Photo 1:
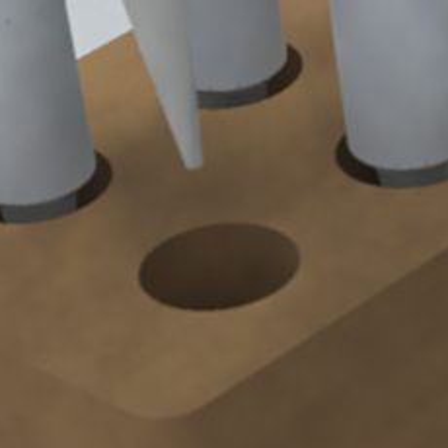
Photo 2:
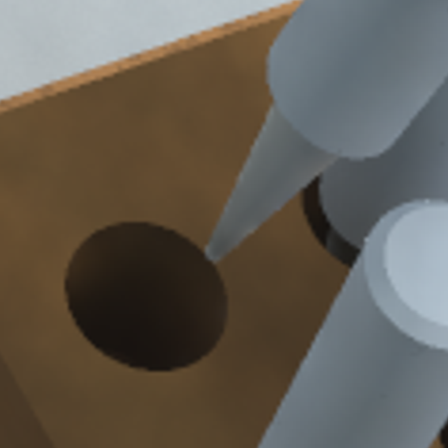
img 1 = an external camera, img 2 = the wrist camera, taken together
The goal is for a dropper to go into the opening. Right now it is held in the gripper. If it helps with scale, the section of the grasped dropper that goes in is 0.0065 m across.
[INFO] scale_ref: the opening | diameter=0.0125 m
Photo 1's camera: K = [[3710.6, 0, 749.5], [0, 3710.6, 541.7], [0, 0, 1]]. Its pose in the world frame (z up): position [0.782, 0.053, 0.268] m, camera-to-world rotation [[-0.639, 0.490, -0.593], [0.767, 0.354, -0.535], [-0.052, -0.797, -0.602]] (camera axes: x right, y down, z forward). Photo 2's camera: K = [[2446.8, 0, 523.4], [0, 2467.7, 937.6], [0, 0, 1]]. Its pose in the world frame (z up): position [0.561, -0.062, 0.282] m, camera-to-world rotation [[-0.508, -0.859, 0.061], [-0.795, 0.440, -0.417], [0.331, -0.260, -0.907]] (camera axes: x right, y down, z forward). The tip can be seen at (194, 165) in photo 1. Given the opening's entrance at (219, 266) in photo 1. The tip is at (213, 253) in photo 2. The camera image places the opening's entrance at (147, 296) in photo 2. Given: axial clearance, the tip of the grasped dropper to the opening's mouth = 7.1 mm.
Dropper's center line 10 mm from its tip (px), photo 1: (165, 42)
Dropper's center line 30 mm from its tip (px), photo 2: (395, 11)
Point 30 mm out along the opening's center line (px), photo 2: (235, 65)
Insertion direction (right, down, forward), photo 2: [-0.33, 0.26, 0.91]
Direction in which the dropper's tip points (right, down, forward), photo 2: [-0.49, 0.28, 0.82]
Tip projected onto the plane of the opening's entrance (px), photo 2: (193, 301)
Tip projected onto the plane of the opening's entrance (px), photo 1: (207, 243)
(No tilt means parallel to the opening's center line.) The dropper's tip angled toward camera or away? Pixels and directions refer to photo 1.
toward
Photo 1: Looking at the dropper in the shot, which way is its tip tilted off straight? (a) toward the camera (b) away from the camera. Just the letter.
a
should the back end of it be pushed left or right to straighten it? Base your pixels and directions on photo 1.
right
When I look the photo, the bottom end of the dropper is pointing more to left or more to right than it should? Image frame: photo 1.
right
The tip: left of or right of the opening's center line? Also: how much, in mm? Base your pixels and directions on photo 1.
Left, 1 mm
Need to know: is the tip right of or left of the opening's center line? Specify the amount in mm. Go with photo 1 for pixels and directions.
Left, 1 mm
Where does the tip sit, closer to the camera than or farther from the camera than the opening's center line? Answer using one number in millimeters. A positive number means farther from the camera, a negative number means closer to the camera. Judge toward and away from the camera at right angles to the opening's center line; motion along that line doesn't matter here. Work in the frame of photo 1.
3
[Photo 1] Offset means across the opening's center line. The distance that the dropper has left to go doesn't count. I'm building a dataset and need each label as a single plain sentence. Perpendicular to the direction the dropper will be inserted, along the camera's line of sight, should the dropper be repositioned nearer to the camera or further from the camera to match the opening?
It should be repositioned nearer to the camera.
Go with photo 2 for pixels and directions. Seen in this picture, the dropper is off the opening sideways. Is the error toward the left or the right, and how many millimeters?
Toward the right, 3 mm
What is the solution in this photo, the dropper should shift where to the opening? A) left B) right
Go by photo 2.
A
